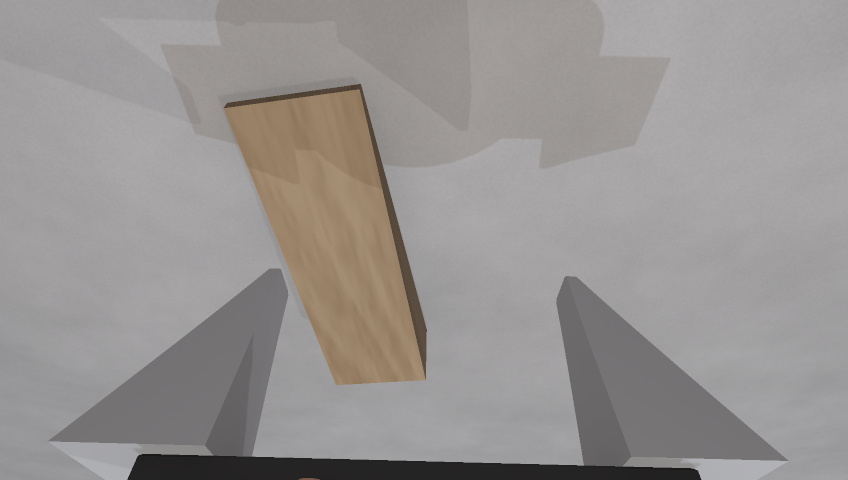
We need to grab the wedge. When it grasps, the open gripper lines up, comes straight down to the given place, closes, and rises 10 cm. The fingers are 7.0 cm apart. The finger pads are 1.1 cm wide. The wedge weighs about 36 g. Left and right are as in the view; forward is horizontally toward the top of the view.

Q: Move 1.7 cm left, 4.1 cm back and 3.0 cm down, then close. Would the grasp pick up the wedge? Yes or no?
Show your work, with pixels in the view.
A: Open fingertips: [282, 287] and [474, 292]
Their height above the table: 0.9 cm
Way in: clear.
The fingers overlap it by 0.9 cm from their tips.
Width at the pads: 3.8 cm
Once gripped, the pads press on it about 5° from head-on.
Weight: about 36 g
Center of mass: [358, 287], 0.1 cm horizontally from the middle of where it's gripped
The pads can hold that.
Answer: Yes
